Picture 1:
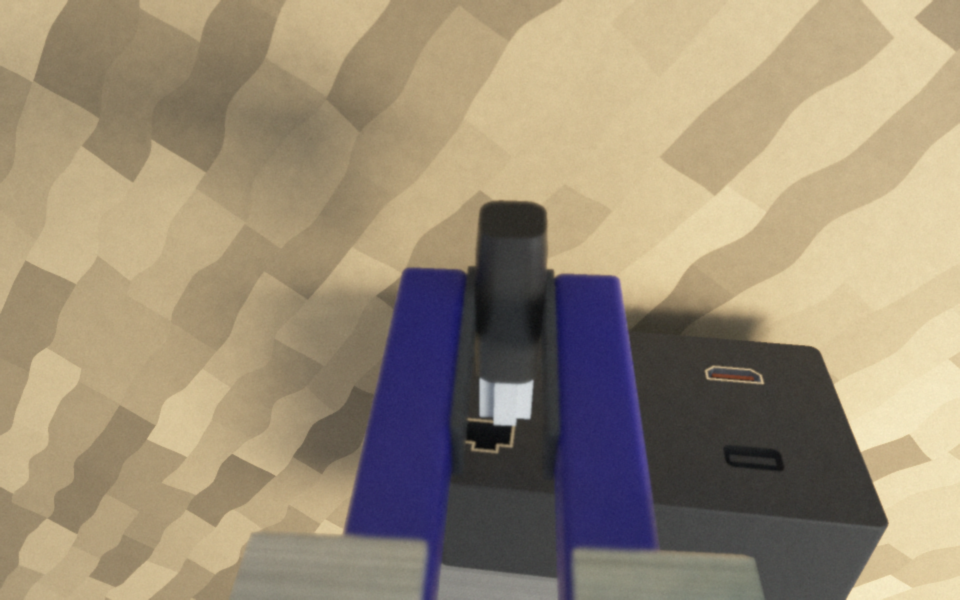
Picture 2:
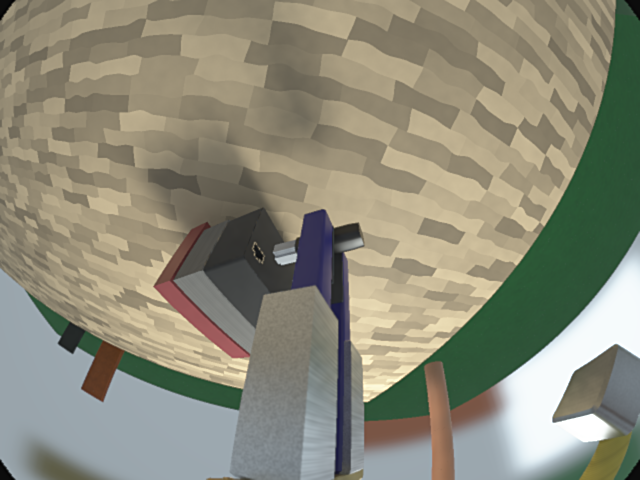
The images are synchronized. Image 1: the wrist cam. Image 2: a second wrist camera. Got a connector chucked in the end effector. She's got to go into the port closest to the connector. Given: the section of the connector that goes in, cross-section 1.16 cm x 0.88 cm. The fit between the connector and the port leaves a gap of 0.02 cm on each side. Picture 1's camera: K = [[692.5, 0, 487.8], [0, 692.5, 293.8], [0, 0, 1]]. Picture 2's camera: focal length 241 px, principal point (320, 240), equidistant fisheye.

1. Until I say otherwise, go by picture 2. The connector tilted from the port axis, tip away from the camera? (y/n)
yes
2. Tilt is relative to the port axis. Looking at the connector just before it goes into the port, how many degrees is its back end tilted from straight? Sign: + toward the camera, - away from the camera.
+4°
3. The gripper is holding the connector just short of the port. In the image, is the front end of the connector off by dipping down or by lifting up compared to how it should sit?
up
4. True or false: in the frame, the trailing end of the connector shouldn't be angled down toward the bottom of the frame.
True
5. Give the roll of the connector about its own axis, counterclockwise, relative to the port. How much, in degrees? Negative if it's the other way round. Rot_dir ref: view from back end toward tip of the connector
4
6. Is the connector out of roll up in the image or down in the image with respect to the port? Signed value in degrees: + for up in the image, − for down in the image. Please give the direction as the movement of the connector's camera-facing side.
-4
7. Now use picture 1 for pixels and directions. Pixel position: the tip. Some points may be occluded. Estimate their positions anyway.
(505, 407)
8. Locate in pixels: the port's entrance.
(487, 432)
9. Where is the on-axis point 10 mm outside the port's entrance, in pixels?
(487, 404)
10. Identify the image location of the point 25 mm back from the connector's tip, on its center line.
(508, 331)
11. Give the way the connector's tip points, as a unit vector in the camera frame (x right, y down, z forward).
[-0.01, 0.75, 0.66]
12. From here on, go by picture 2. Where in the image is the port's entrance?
(258, 252)
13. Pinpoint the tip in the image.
(277, 255)
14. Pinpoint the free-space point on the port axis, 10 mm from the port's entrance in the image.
(271, 248)
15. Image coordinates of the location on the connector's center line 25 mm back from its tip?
(314, 246)
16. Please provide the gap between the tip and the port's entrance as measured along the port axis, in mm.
12.6
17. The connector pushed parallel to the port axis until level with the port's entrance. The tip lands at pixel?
(261, 260)
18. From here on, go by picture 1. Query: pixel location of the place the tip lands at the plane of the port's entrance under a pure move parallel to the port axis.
(504, 443)
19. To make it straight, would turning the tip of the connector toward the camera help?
Yes
